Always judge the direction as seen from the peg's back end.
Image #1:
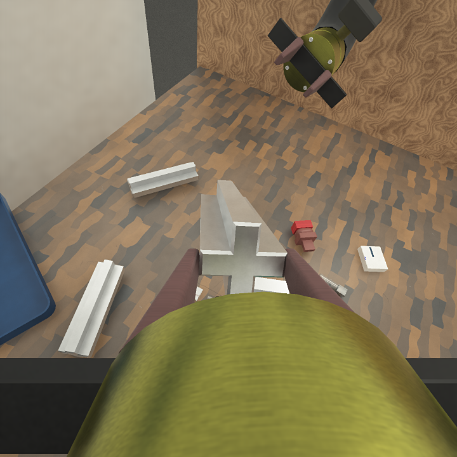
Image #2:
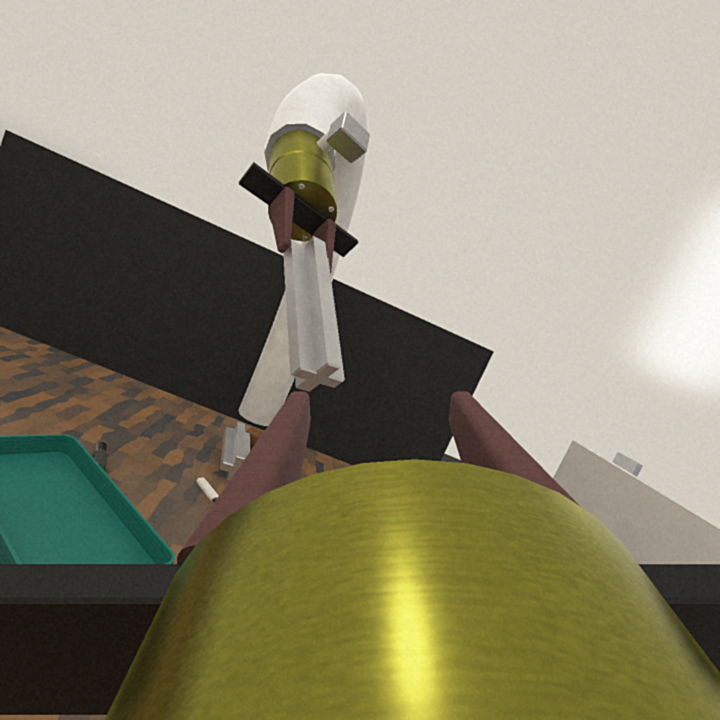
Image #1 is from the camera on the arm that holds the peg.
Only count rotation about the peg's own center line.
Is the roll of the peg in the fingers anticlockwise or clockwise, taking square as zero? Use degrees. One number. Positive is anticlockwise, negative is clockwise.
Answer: -4
